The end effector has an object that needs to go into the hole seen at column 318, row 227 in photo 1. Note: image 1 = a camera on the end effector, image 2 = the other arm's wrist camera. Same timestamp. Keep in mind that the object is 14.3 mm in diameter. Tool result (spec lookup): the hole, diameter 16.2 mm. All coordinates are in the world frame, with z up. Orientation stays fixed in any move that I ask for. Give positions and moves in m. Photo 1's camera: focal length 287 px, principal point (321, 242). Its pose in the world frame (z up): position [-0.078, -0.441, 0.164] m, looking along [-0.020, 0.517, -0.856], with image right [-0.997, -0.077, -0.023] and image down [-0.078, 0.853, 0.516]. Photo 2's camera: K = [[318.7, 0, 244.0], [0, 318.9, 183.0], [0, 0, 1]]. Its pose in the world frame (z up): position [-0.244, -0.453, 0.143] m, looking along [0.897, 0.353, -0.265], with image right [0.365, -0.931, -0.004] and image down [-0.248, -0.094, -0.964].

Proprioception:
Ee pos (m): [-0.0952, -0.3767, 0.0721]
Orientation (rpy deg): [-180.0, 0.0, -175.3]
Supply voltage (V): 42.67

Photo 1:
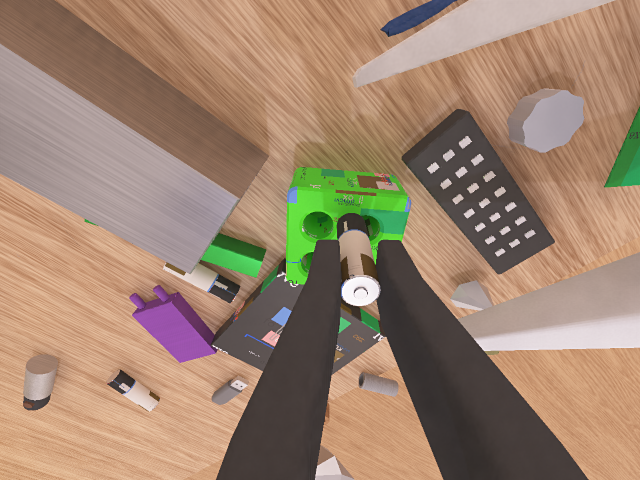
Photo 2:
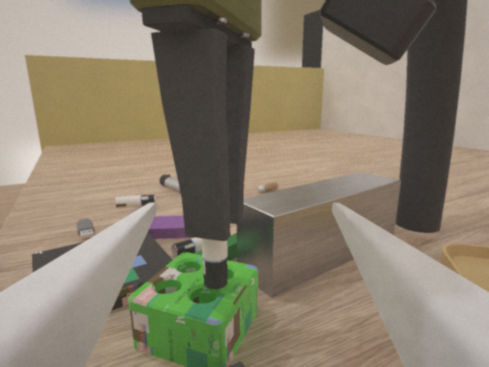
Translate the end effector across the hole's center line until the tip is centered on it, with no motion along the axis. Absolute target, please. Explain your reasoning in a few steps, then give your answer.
Now at [-0.0952, -0.3767, 0.0721]
Move by [0.0163, 0.0039, 0.0000]
x: -0.0952 + 0.0163 = -0.0789
y: -0.3767 + 0.0039 = -0.3728
z: 0.0721 + 0.0000 = 0.0721
So: [-0.0789, -0.3728, 0.0721]
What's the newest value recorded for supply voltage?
42.67 V
